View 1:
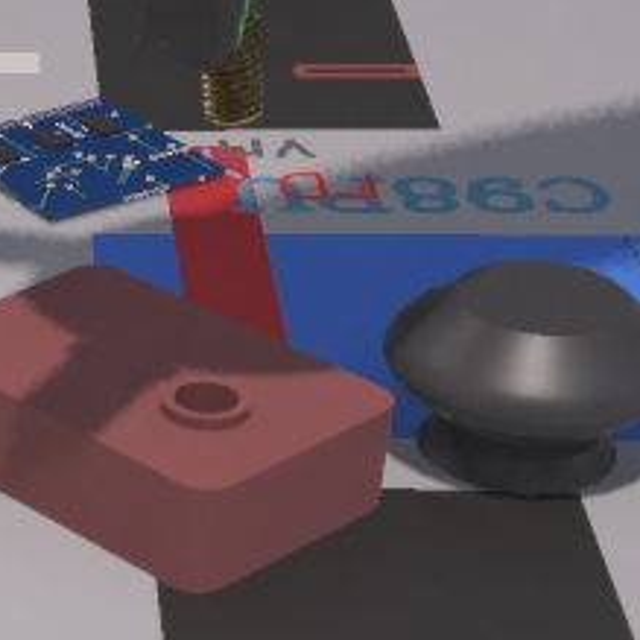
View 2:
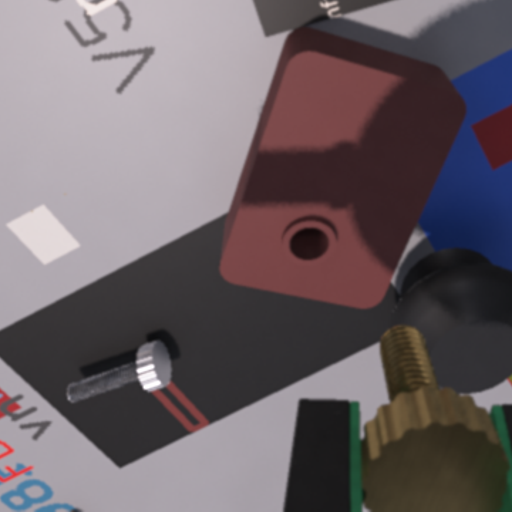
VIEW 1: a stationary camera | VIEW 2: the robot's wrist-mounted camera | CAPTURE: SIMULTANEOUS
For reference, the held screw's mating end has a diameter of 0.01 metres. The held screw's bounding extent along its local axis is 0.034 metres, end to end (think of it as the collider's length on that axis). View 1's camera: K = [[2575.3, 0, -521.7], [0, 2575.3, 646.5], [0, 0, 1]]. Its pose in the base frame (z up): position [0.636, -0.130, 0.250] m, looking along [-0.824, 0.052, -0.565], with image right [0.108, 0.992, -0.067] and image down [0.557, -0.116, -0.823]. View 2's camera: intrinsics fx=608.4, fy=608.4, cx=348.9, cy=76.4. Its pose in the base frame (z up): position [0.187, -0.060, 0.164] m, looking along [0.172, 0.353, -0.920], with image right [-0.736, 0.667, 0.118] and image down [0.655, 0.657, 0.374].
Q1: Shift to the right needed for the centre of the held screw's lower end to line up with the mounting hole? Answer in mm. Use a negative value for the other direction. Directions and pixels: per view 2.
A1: -17.9
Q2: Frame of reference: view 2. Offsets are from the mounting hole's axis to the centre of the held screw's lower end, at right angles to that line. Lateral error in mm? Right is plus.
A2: 17.9 mm
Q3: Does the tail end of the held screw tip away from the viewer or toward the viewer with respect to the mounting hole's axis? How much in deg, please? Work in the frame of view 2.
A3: 9° toward
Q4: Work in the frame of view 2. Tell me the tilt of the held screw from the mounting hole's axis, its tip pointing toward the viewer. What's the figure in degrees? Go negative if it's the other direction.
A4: -9
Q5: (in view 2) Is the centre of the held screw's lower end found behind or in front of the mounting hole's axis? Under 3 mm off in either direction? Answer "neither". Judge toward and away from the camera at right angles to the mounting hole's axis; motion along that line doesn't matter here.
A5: In front
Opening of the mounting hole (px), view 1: [206, 397]
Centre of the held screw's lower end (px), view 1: [234, 115]
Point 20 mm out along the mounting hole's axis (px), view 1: [217, 294]
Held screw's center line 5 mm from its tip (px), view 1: [232, 87]
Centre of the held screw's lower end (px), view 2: [401, 344]
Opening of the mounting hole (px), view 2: [309, 243]
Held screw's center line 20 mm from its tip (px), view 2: [419, 417]
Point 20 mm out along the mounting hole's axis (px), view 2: [313, 293]
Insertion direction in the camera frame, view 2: [-0.12, -0.37, 0.92]
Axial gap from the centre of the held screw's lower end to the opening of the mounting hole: 44.7 mm
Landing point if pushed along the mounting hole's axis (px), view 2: [370, 219]
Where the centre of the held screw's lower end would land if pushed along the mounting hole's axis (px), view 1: [209, 347]
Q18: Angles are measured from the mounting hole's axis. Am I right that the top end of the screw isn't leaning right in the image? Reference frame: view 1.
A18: Yes
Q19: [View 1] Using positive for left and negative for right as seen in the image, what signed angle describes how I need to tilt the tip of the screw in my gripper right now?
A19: 9°
